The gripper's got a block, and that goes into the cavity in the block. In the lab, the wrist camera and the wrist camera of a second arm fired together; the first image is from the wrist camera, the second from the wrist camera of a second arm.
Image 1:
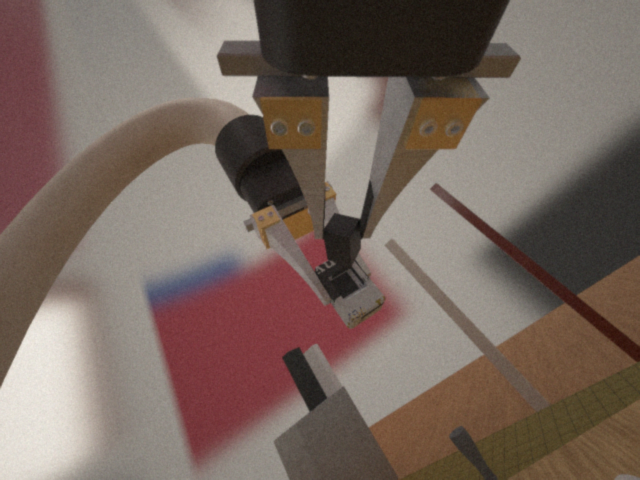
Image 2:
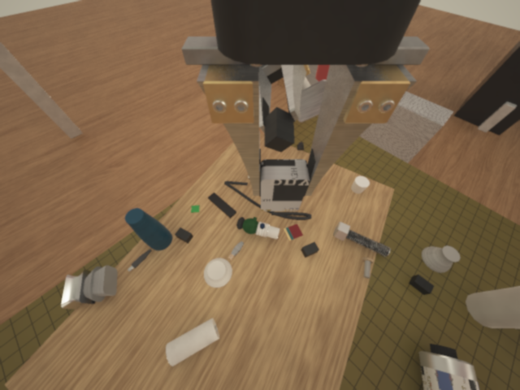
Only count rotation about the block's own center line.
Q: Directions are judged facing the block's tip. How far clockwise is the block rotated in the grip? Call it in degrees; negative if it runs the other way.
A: -28
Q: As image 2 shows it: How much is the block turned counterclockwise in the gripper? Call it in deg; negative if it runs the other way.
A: 28
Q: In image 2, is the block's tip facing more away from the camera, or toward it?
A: Toward
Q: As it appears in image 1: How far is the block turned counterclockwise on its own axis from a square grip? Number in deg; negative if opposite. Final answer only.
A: -28
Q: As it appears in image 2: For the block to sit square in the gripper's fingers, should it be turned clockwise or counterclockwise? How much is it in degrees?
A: 28° clockwise
